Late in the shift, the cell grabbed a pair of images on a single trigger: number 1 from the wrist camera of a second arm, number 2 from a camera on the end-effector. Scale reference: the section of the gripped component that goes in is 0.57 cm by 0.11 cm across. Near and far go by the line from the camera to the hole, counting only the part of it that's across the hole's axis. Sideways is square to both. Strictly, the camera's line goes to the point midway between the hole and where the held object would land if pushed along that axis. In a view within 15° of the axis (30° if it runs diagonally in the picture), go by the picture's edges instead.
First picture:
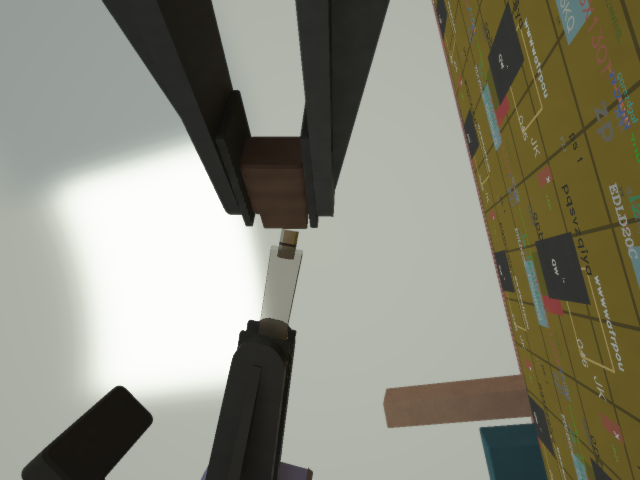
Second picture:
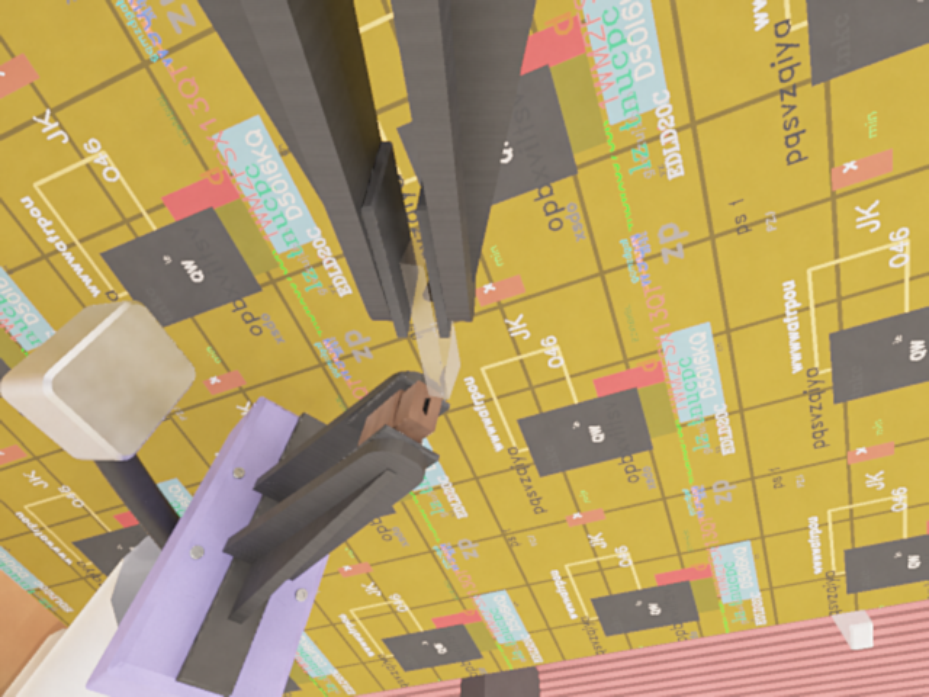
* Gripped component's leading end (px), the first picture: [290, 230]
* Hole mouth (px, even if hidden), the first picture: [286, 217]
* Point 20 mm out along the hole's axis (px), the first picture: [293, 253]
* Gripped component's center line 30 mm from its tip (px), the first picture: [275, 313]
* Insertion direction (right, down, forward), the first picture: [-0.05, -0.58, -0.81]
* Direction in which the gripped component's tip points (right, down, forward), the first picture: [0.19, -0.95, -0.24]
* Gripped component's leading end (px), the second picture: [447, 393]
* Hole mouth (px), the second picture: [426, 405]
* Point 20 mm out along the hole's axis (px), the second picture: [472, 369]
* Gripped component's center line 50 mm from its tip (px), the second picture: [420, 253]
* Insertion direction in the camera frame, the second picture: [-0.61, 0.51, 0.60]
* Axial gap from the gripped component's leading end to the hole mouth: 8.1 mm
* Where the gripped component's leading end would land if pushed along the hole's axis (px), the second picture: [429, 407]
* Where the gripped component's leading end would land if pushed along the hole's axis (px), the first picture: [287, 214]
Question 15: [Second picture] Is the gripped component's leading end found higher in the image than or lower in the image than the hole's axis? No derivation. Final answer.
Lower
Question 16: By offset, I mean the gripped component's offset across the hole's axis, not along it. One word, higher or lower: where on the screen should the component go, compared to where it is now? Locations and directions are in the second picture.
higher
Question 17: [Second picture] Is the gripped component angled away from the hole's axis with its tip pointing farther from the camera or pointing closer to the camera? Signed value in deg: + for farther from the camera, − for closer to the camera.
33
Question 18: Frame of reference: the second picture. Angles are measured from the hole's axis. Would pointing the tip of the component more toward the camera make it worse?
No
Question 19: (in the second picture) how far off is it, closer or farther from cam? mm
farther, 0.6 mm
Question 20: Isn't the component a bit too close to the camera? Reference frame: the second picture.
No
